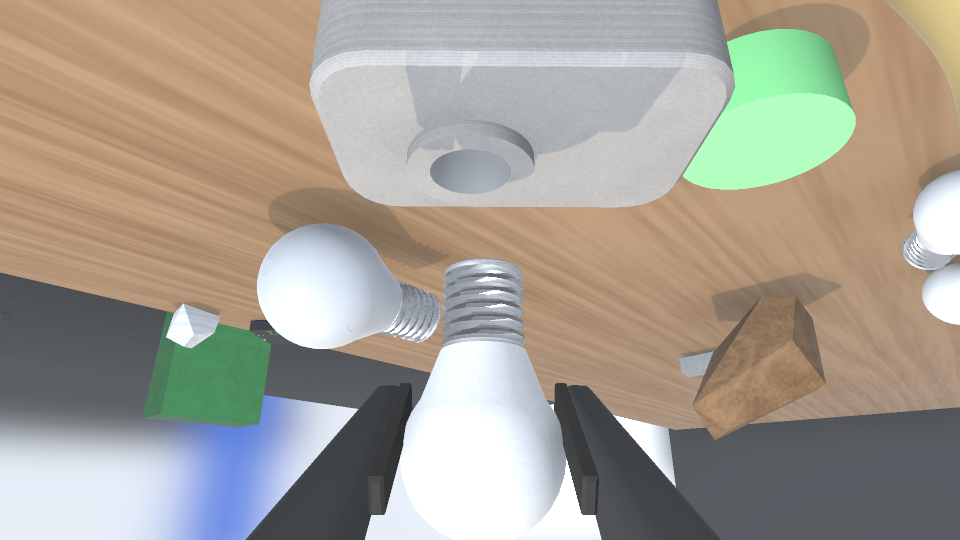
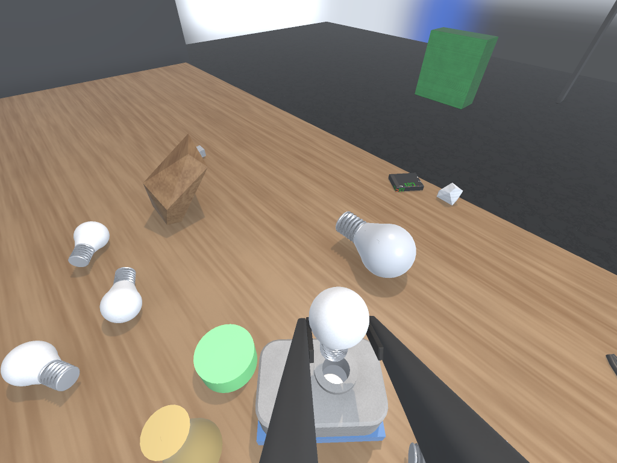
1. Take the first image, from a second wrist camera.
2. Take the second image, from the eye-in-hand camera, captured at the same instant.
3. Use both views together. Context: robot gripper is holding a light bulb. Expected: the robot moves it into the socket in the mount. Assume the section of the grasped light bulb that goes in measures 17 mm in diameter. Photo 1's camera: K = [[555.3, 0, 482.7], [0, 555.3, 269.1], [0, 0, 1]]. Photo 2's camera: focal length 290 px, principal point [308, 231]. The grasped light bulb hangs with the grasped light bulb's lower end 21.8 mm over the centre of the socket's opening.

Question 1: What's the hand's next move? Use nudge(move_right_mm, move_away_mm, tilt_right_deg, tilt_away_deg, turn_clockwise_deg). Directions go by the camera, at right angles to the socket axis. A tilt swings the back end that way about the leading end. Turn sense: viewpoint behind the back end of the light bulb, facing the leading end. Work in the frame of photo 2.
nudge(3.8, -3.0, 0, -1, 0)
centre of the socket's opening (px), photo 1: [470, 173]
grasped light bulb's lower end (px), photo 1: [483, 272]
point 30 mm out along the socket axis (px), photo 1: [469, 303]
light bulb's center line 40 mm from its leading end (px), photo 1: [483, 475]
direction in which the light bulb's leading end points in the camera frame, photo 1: [0.00, -0.93, 0.38]
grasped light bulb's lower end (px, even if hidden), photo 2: [333, 348]
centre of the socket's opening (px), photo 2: [336, 368]
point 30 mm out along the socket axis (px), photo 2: [340, 348]
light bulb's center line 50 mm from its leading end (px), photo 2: [341, 302]
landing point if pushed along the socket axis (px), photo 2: [331, 362]
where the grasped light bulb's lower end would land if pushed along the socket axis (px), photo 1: [483, 182]
